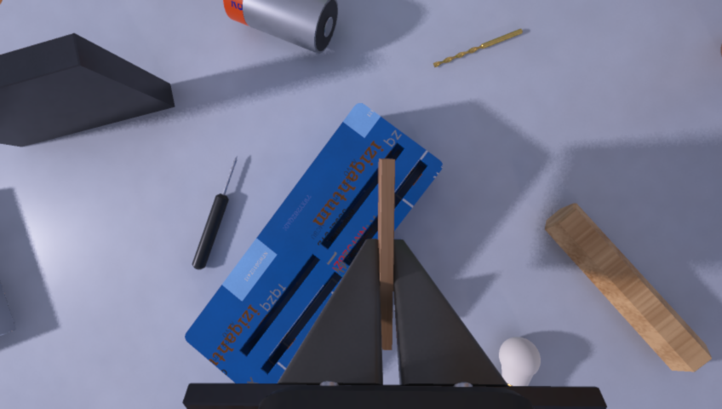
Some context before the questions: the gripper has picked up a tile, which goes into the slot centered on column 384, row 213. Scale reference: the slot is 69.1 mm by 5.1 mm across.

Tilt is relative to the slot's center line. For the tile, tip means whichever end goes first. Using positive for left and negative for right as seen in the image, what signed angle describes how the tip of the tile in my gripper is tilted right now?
5°

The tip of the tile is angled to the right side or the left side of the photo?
It is angled to the left side.

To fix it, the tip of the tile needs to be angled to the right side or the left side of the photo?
It needs to be angled to the right side.

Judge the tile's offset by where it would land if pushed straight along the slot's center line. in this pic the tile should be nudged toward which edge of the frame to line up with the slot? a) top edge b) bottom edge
a

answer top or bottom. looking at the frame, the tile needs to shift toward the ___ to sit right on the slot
top

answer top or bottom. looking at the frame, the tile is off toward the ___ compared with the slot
bottom

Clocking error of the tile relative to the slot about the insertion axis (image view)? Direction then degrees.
CCW 37 deg

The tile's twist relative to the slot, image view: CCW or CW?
CCW

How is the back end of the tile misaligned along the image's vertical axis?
Tilted down

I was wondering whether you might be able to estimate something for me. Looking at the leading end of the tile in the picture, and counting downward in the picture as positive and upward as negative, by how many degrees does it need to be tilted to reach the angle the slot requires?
+8°
